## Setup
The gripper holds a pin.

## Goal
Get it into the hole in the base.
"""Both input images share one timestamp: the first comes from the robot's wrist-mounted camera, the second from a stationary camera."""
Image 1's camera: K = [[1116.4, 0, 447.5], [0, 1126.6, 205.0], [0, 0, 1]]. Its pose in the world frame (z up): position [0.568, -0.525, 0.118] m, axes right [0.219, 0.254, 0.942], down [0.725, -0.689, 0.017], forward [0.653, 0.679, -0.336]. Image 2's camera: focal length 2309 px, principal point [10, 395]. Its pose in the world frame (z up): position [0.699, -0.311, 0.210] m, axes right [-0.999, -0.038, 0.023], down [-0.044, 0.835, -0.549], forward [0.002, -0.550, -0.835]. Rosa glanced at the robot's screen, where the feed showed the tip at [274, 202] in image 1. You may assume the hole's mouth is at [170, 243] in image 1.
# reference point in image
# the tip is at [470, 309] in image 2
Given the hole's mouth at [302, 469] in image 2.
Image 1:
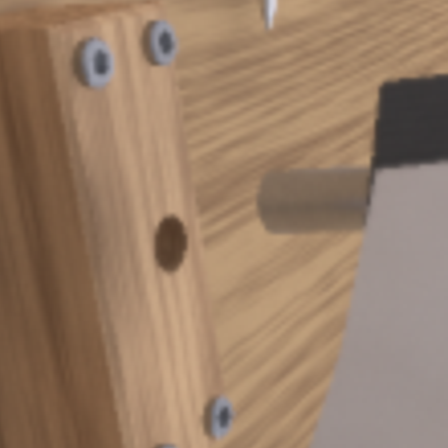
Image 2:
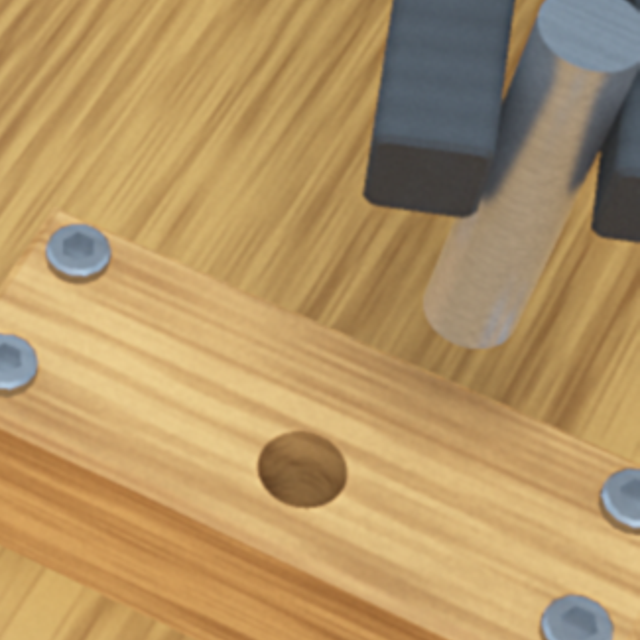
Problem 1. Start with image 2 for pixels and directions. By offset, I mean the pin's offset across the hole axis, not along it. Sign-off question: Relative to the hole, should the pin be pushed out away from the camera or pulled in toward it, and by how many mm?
In toward the camera, 6 mm

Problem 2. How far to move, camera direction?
6 mm toward the camera.

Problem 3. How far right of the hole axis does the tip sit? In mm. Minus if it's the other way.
11

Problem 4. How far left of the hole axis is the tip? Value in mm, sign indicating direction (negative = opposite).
-11

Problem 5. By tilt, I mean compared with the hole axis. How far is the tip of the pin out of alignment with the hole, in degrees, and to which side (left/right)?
4 degrees, left

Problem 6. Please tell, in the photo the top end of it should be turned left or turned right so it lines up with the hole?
left
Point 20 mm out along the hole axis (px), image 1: [291, 248]
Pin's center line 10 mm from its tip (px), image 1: [341, 199]
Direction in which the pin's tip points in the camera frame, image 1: [-0.93, 0.03, 0.38]
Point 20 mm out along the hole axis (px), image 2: [331, 350]
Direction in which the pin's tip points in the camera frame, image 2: [-0.09, 0.55, 0.83]
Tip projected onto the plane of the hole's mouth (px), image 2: [425, 447]
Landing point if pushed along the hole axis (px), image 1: [128, 199]

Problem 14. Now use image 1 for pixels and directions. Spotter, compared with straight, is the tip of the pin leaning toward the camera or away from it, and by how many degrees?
Away from the camera, 3°

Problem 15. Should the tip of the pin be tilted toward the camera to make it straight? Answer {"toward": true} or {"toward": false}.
{"toward": true}
